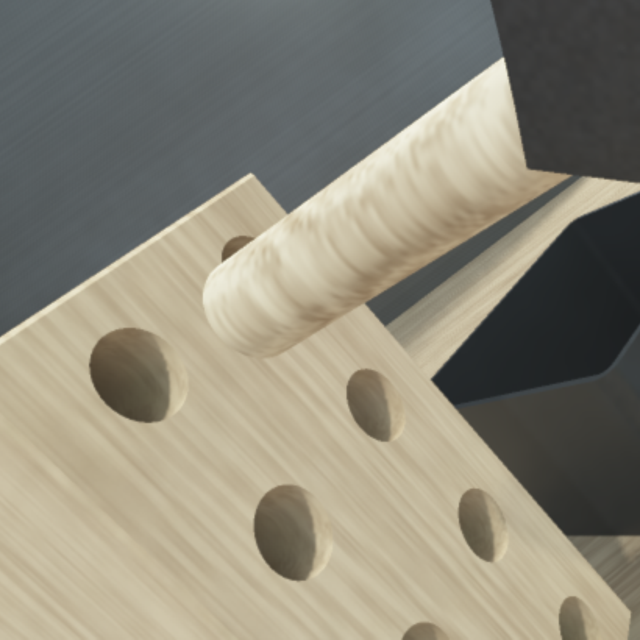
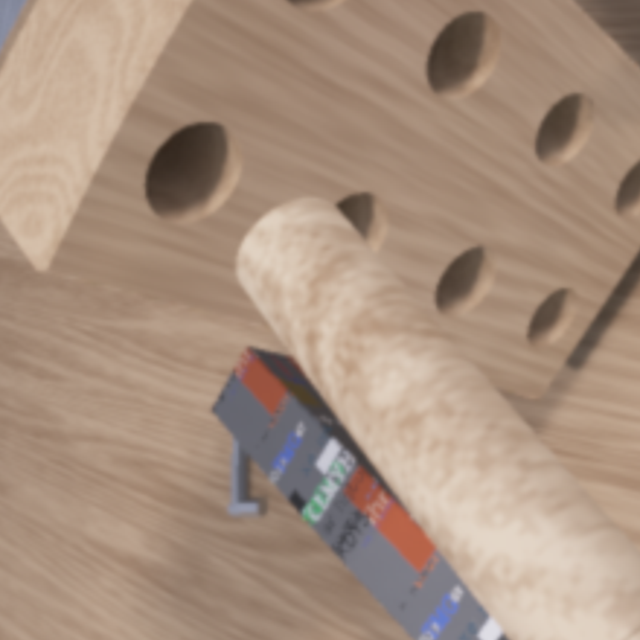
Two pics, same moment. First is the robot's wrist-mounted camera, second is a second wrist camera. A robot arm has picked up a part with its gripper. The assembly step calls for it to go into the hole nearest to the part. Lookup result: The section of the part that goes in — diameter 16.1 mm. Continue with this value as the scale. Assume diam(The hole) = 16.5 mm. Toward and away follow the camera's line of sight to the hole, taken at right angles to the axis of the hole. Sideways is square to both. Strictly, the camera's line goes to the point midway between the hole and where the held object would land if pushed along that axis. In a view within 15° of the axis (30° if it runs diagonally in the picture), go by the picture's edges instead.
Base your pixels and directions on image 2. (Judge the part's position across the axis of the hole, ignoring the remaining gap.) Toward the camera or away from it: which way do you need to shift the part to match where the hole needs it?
Toward
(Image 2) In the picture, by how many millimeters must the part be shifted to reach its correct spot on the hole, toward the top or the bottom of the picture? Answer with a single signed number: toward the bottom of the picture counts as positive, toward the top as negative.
+1.3 mm
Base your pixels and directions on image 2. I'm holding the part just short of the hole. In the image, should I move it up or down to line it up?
down
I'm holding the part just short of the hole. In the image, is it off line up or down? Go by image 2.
up
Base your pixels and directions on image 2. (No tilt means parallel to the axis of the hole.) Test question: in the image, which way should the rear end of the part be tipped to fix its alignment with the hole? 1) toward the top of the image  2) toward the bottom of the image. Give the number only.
1
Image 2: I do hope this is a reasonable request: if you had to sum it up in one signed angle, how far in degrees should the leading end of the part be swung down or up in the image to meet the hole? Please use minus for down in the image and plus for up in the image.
-7.5°
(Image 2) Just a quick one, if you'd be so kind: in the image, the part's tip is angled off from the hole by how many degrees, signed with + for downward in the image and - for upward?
-7.5°
